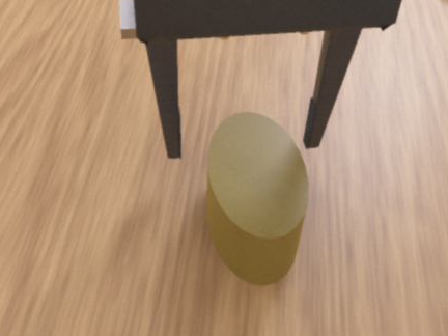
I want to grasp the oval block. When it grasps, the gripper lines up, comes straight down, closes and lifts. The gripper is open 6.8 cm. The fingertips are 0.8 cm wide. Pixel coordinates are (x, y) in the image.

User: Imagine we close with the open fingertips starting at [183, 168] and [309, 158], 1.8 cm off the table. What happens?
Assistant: It's held firmly, and lifts cleanly.
